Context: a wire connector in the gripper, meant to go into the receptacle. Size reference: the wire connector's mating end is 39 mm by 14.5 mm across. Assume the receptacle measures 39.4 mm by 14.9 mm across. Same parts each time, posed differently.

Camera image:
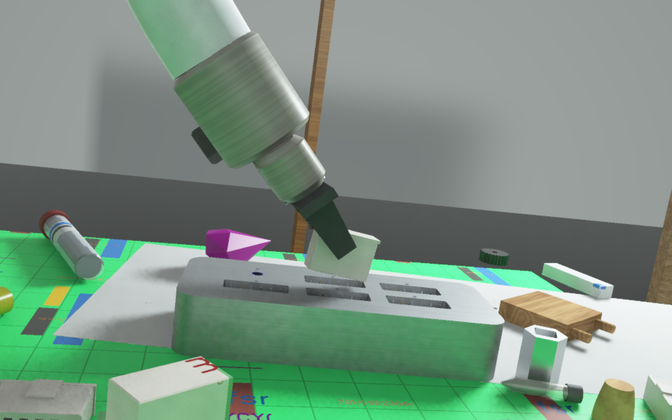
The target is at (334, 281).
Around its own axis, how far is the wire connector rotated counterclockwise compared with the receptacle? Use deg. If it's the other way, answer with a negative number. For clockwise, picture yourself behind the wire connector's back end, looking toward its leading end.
10.6
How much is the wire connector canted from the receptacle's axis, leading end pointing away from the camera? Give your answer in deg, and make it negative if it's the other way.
-5.1
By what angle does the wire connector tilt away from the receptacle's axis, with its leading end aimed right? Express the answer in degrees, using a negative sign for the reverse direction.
-8.6
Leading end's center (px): (335, 273)
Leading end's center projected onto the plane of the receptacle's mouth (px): (333, 287)
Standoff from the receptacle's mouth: 10 mm

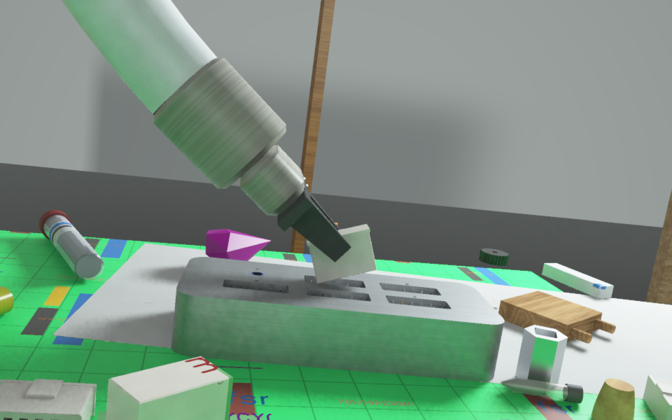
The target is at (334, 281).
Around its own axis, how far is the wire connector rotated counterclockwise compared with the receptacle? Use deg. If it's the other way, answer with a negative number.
0.0
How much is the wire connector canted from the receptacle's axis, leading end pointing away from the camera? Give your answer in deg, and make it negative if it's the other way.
1.8
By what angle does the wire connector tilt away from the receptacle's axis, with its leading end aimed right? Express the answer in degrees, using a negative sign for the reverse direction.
19.4
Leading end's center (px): (346, 273)
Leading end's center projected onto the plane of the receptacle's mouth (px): (344, 283)
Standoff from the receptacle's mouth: 7 mm

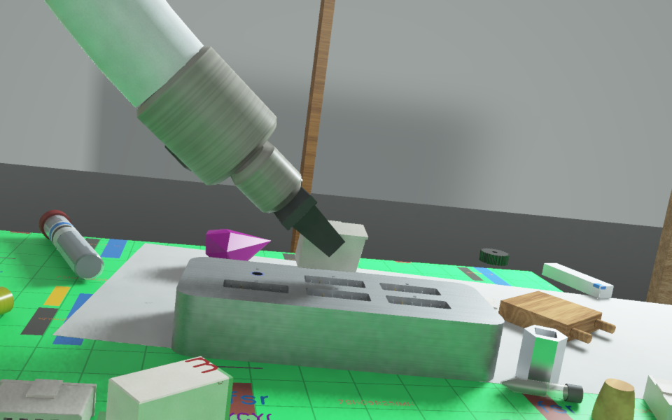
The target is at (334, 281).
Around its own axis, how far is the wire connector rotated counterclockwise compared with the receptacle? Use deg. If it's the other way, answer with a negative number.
8.7
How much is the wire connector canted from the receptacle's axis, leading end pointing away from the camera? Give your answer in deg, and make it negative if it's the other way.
16.4
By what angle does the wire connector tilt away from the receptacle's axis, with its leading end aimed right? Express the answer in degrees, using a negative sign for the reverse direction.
-6.3
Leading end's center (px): (325, 263)
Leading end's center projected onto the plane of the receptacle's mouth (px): (323, 281)
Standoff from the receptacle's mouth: 12 mm

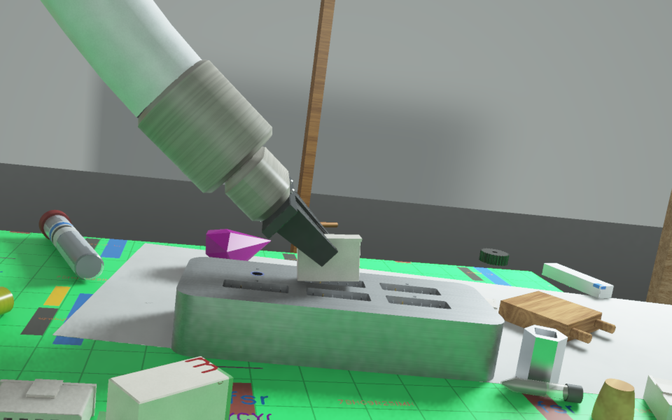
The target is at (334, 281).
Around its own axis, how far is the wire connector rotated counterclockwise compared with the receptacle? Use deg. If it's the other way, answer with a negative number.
0.0
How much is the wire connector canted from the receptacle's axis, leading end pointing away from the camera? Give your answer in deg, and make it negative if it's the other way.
-3.7
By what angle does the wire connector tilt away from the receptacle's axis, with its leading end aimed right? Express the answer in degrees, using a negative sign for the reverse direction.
6.0
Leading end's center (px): (327, 278)
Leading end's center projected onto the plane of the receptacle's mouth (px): (326, 283)
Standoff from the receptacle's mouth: 3 mm

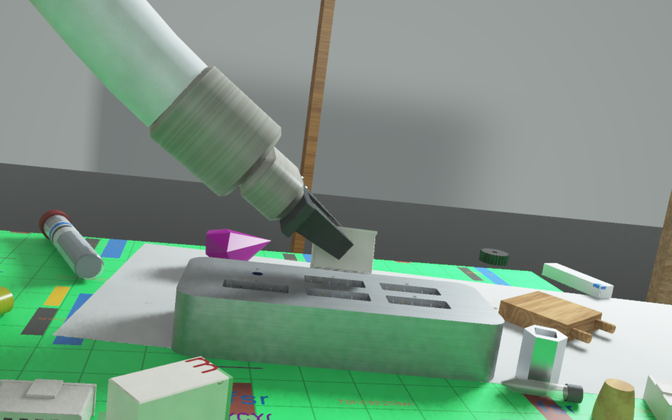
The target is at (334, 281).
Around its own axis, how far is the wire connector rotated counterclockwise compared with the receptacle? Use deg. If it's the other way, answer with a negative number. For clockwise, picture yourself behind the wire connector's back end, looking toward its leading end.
2.0
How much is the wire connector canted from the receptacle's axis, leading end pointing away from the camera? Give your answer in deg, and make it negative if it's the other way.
-21.4
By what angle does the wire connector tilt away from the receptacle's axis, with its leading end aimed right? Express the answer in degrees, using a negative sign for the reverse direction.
2.1
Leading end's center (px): (340, 270)
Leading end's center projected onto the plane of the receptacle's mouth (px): (339, 281)
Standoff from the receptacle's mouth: 8 mm

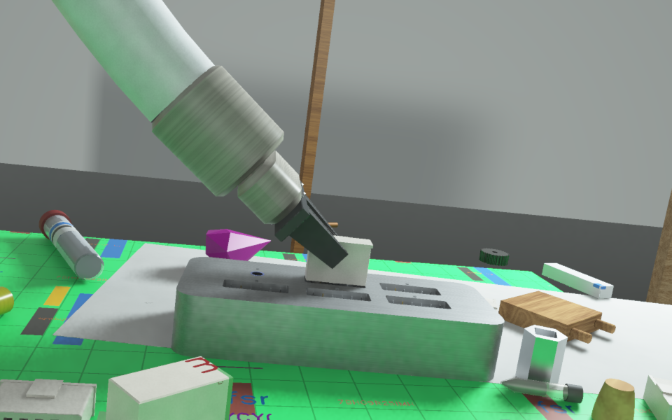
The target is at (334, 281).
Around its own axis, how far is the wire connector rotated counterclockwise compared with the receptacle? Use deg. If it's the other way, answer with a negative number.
0.0
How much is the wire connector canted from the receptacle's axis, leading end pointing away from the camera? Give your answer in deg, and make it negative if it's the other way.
0.0
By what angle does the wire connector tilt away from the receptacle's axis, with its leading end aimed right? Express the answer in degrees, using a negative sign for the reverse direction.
0.0
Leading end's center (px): (334, 279)
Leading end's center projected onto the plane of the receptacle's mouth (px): (334, 281)
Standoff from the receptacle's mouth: 1 mm

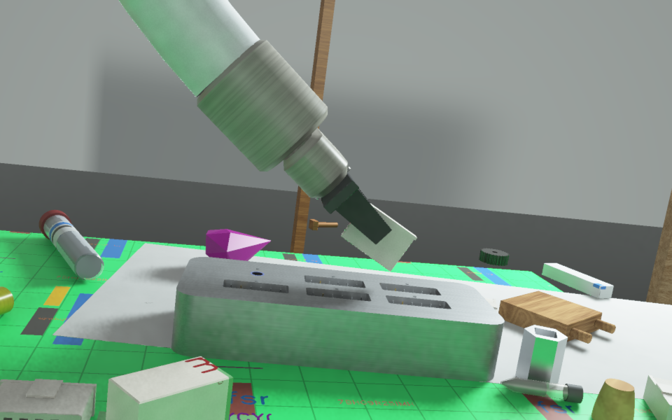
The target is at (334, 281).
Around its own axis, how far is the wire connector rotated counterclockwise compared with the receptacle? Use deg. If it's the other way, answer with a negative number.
-10.6
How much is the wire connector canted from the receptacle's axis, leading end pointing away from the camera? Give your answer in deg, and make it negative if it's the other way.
-6.8
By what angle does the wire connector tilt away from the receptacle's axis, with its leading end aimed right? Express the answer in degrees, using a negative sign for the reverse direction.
-27.6
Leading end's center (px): (365, 252)
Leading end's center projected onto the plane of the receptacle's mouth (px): (361, 284)
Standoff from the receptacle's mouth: 22 mm

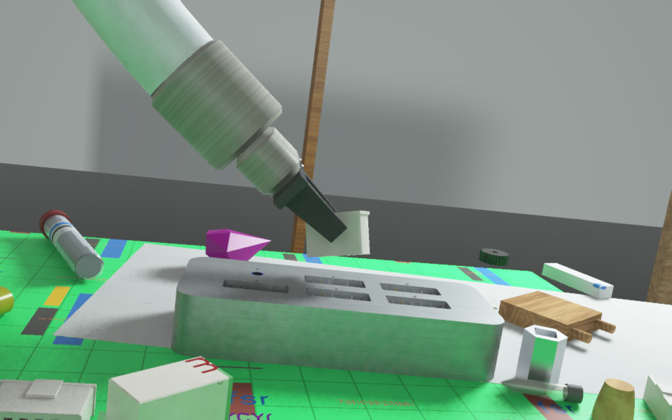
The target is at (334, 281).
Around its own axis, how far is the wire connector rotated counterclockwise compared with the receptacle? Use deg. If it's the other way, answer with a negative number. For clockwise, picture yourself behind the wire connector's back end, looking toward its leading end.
-31.4
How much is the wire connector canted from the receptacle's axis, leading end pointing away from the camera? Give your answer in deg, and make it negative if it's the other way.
-15.1
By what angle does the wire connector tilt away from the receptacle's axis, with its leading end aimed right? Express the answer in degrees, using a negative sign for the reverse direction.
10.7
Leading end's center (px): (338, 255)
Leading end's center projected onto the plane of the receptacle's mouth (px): (334, 281)
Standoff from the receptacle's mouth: 17 mm
